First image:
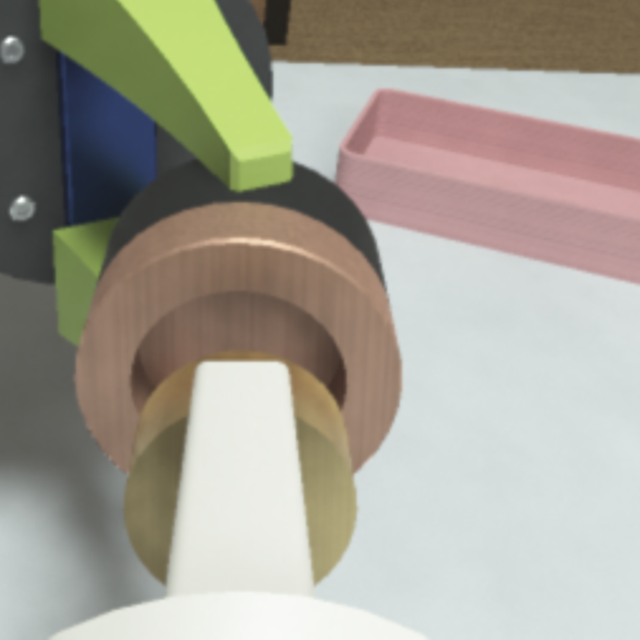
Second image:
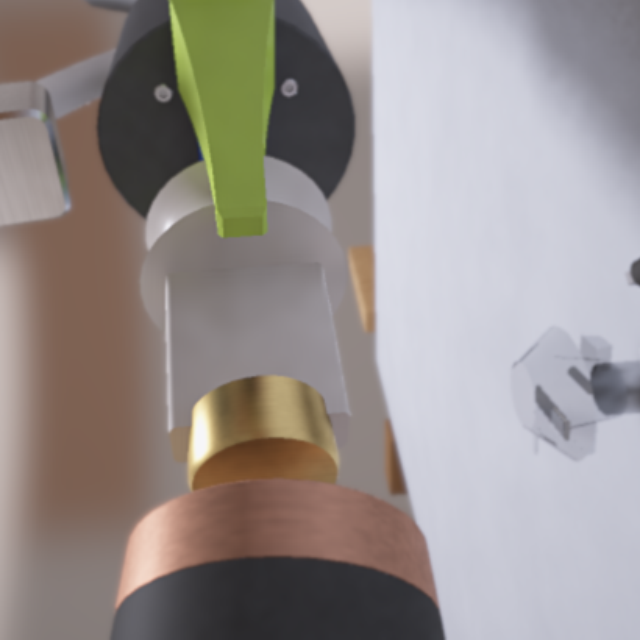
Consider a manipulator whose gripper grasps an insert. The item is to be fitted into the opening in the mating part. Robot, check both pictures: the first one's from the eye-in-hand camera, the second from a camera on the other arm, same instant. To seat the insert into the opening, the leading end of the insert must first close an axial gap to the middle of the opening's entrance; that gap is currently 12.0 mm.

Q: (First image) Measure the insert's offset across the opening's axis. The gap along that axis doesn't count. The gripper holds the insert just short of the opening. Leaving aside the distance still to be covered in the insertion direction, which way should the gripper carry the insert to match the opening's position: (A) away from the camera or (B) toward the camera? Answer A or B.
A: A

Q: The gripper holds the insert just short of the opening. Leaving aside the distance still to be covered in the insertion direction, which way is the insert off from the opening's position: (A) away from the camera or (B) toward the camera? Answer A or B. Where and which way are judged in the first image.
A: B

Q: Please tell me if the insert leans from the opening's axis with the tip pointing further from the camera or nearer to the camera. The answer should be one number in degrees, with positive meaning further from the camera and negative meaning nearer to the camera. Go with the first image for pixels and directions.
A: +6
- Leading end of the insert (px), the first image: (241, 441)
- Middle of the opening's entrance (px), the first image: (238, 384)
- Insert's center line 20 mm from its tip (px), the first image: (239, 576)
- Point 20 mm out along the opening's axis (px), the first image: (233, 510)
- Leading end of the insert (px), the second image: (265, 482)
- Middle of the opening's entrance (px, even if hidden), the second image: (278, 559)
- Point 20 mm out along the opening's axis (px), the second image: (278, 435)
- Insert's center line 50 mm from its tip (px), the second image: (244, 277)
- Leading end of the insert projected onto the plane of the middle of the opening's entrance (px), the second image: (264, 561)
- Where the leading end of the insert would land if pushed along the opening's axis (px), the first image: (243, 372)
